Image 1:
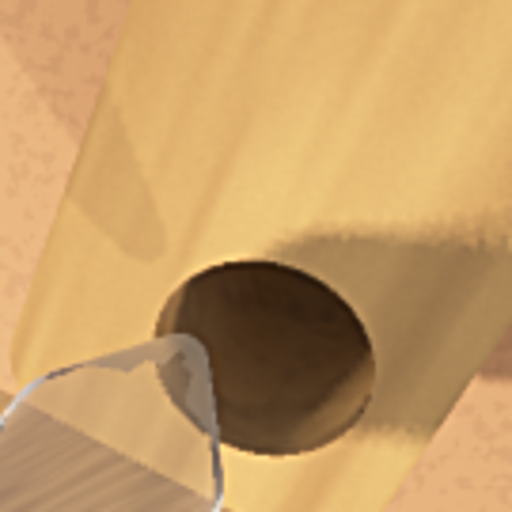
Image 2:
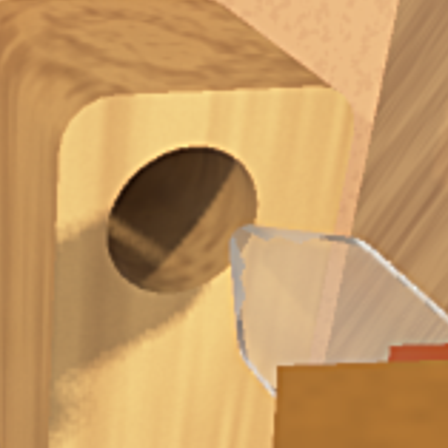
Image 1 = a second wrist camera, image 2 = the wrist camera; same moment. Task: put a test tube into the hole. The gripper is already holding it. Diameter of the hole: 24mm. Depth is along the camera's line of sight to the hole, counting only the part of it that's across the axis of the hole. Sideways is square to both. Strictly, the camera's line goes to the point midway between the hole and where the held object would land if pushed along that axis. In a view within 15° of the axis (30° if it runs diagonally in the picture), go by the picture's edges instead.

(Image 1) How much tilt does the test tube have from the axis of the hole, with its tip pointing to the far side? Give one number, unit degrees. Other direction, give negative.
-1
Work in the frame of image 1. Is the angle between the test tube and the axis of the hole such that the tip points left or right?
Left
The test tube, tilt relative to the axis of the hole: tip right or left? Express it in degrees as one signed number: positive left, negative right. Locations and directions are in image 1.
2
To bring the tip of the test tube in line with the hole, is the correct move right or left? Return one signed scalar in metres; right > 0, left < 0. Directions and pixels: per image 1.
0.007
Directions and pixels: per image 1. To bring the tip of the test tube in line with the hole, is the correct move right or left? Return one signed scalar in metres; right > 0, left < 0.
0.007
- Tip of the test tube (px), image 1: (181, 356)
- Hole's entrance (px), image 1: (259, 361)
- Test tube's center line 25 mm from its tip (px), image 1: (91, 493)
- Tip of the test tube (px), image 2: (246, 242)
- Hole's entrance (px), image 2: (184, 222)
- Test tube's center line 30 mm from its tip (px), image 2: (350, 349)
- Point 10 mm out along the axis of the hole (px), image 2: (214, 255)
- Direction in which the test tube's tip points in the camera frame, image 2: [-0.48, -0.55, 0.69]
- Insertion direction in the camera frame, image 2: [-0.50, -0.56, 0.66]
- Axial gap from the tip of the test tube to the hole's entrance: 0.006 m
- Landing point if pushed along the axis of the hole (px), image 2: (227, 221)
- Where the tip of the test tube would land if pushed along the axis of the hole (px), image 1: (202, 327)
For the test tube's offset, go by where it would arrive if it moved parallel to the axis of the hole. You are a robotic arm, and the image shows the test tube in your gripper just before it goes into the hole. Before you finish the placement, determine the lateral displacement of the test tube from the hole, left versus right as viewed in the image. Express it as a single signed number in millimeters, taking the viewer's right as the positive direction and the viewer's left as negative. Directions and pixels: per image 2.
+5 mm
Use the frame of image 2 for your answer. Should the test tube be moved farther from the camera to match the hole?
No
